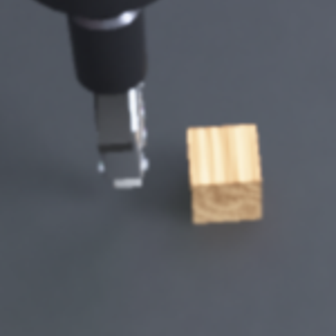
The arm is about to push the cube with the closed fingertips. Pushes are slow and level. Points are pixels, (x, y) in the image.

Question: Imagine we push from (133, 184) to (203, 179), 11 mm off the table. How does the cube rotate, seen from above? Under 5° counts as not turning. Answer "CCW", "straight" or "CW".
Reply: straight

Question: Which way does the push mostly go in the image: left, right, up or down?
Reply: right
